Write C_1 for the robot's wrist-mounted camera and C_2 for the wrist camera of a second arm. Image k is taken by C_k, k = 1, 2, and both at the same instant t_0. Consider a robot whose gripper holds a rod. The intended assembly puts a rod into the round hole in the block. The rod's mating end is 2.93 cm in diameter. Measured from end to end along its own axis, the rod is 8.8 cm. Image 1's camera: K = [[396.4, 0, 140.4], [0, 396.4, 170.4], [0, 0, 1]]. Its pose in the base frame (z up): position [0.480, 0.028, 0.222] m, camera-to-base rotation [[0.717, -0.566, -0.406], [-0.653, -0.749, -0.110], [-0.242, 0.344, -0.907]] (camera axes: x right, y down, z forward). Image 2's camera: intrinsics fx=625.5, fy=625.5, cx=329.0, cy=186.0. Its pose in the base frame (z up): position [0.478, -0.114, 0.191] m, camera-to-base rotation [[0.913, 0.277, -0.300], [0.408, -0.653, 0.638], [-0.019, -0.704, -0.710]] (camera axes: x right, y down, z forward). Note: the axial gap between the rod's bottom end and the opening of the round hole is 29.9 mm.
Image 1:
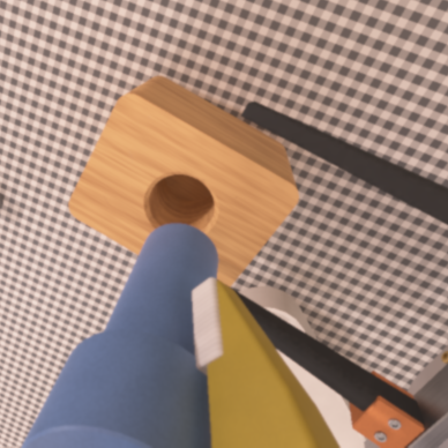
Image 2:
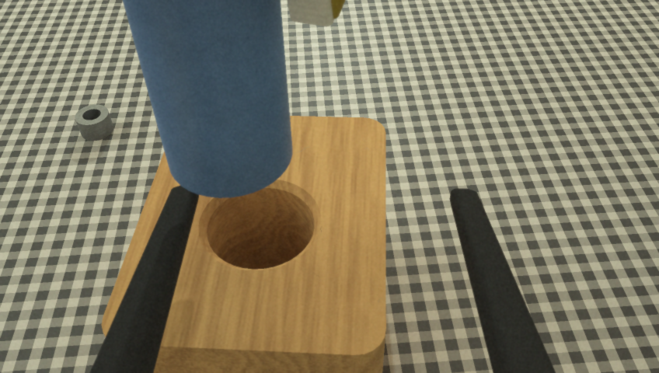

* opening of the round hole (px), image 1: [180, 207]
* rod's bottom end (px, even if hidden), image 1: [180, 254]
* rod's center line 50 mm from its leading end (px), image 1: [152, 352]
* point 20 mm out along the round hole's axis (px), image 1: [173, 228]
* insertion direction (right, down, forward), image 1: [0.24, -0.34, 0.91]
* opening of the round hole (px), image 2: [260, 221]
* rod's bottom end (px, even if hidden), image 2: [231, 159]
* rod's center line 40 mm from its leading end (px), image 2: [205, 7]
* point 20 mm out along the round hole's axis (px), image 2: [252, 169]
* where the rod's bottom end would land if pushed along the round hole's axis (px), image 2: [246, 239]
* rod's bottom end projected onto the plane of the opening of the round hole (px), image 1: [190, 219]
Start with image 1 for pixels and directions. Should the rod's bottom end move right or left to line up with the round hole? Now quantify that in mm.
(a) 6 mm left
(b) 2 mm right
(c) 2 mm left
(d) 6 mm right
a
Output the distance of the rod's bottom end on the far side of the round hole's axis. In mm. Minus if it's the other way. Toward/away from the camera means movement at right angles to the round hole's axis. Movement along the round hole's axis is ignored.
4
